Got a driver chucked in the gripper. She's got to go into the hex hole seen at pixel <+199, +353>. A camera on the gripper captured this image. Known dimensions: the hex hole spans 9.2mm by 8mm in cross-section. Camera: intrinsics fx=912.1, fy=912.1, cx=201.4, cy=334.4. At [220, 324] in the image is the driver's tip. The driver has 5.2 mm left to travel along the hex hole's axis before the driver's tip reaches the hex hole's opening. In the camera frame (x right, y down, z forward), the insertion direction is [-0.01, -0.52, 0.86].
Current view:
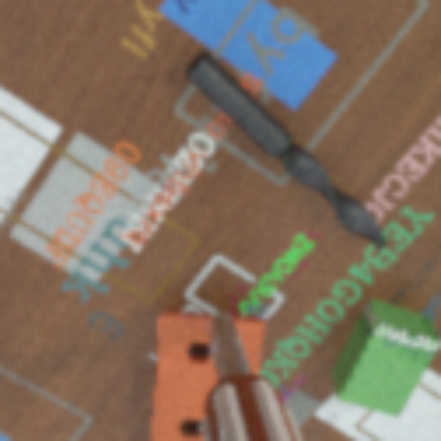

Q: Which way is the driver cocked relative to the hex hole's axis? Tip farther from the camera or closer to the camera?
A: farther

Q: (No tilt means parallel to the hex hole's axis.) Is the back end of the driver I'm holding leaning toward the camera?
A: Yes.

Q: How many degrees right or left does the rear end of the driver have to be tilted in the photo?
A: 2.9° left.

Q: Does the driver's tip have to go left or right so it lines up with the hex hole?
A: left

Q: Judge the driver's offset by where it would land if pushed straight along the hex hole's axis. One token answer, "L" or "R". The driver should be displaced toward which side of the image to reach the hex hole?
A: L

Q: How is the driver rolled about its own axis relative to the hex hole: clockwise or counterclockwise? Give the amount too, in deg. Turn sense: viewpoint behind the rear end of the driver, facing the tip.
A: Hard to tell from this view: probably between 14.0° clockwise and 21.0° counterclockwise. I'd look again from closer, or from another side.

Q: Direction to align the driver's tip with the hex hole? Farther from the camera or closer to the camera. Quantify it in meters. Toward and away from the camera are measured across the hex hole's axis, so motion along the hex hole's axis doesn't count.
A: farther, 0.0130 m

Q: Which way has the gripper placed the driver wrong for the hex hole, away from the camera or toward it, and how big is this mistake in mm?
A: Toward the camera, 13.0 mm.

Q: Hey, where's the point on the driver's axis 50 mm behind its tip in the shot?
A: [235, 380]

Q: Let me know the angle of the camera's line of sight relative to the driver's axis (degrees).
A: 16.0°

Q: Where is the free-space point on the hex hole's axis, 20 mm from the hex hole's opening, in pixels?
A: [199, 390]

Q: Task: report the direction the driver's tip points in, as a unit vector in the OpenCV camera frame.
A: [-0.05, -0.28, 0.96]

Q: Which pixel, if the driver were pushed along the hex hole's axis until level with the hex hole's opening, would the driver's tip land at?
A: [219, 316]
